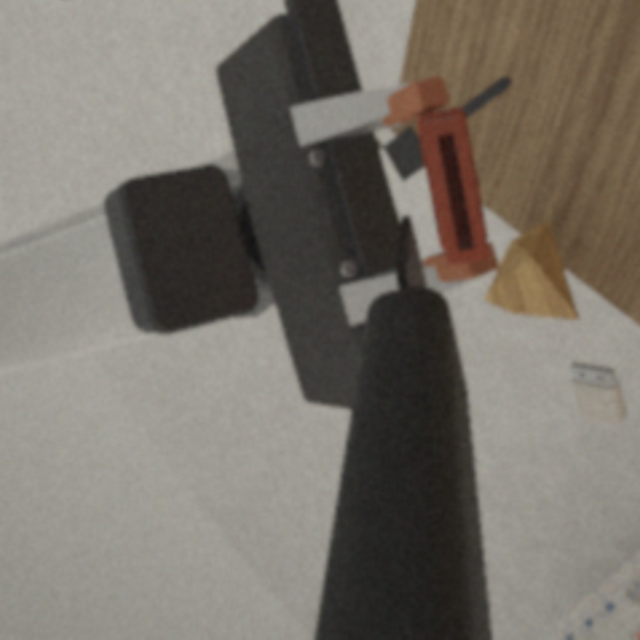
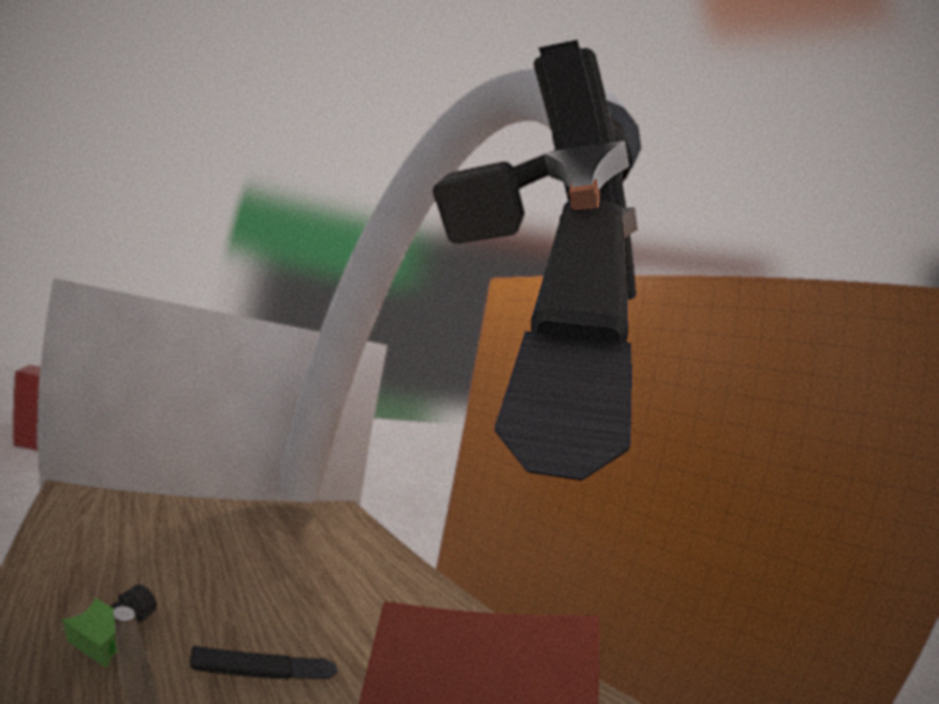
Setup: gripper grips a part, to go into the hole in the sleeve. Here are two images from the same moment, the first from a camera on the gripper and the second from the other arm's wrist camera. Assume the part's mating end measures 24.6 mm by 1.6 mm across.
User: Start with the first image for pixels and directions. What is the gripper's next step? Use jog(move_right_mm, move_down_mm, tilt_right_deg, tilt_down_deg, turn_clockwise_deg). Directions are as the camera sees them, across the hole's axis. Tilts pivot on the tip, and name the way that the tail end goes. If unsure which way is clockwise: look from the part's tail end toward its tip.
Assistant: jog(7.9, -10.5, 0, -9, 1)
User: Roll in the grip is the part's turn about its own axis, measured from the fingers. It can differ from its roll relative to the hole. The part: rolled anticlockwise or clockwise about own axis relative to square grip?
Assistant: anticlockwise
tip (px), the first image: [419, 260]
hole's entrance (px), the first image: [456, 192]
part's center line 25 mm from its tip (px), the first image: [418, 315]
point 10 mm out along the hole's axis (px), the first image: [457, 198]
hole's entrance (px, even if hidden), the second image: [490, 620]
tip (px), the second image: [554, 475]
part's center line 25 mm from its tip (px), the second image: [572, 375]
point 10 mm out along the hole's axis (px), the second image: [496, 565]
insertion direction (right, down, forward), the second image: [-0.13, 0.61, -0.78]
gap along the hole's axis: 0.0223 m
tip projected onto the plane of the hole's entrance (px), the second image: [552, 604]
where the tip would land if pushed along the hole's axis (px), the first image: [420, 239]
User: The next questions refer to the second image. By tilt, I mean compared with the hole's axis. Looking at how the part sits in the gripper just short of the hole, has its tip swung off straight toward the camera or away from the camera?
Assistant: Its tip has swung 2° away from the camera.
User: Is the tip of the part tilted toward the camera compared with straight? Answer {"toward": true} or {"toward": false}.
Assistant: {"toward": false}
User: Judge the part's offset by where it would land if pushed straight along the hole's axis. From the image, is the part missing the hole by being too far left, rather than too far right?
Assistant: No
